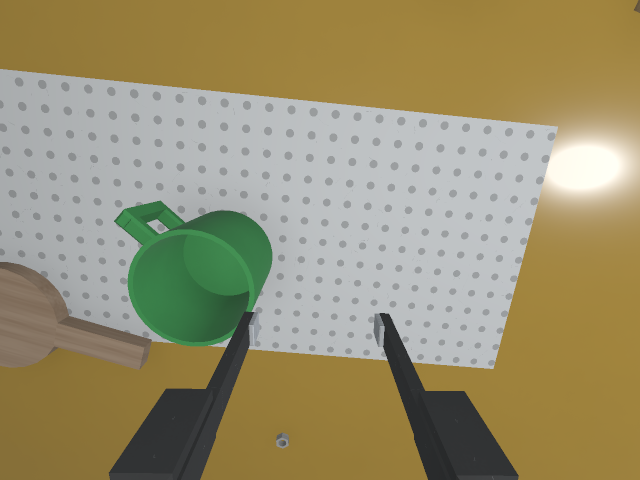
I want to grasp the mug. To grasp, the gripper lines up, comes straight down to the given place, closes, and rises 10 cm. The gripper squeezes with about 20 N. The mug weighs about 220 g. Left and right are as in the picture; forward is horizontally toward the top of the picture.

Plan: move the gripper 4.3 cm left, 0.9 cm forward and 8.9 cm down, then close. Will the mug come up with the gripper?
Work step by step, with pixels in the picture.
Open fingertips: (226, 256) and (302, 256)
Their height above the table: 3.8 cm
Way in: clear.
The fingers overlap it by 4.5 cm from their tips.
Width at the pads: 0.5 cm
Once gripped, the pads press on it about 5° from head-on.
Weight: about 220 g
Center of mass: (209, 262), 4.4 cm horizontally from the middle of where it's gripped
The pads can hold that.
Answer: Yes

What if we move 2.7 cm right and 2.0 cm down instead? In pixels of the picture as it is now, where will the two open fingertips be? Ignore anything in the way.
(311, 304) and (413, 305)

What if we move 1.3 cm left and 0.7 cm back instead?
(236, 333) and (349, 334)
